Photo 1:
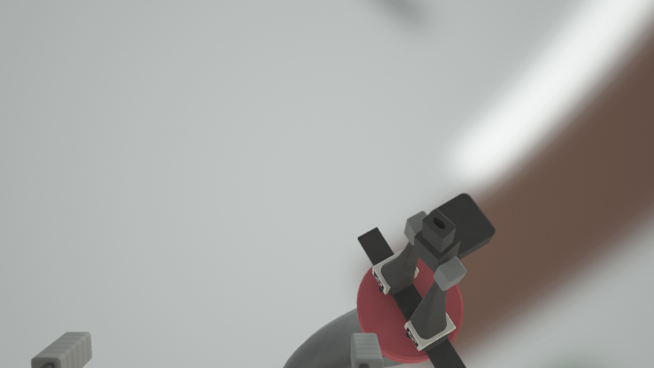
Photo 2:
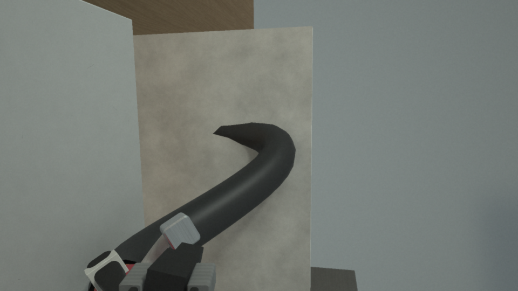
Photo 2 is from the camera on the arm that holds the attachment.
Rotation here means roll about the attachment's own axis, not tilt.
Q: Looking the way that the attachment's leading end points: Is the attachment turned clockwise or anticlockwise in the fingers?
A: clockwise

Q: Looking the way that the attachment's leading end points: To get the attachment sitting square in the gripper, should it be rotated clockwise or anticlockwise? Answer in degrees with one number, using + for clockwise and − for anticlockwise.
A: -11
